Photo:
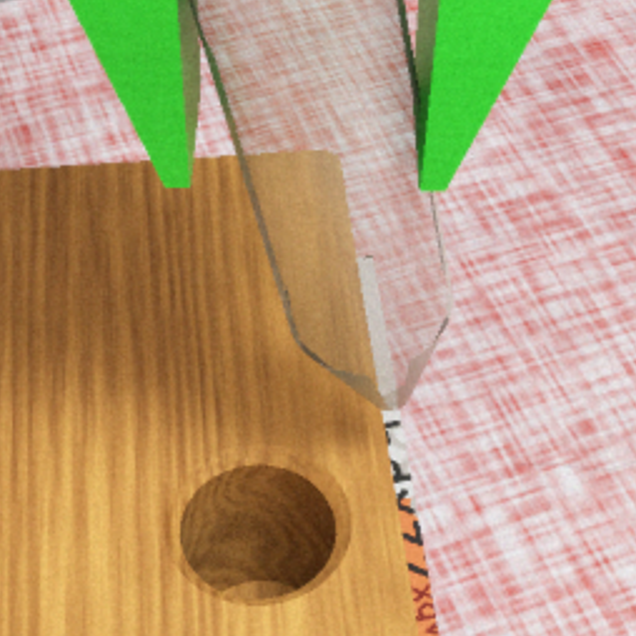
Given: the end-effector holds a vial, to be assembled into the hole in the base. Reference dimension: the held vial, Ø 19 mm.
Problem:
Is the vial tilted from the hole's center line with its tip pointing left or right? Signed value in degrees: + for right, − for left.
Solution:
11
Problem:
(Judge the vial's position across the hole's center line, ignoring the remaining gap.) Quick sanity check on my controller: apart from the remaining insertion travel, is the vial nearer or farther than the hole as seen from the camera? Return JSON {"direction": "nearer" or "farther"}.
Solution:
{"direction": "farther"}
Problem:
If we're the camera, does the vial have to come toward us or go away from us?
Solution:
toward us
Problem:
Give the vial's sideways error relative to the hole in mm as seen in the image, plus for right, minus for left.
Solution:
+15.9 mm
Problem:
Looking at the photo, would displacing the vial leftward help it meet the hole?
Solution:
Yes
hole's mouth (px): (257, 521)
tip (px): (391, 395)
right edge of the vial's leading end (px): (410, 394)
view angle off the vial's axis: 38°
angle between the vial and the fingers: 13°
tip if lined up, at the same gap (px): (256, 471)
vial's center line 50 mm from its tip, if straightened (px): (421, 83)
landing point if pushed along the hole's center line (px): (385, 447)
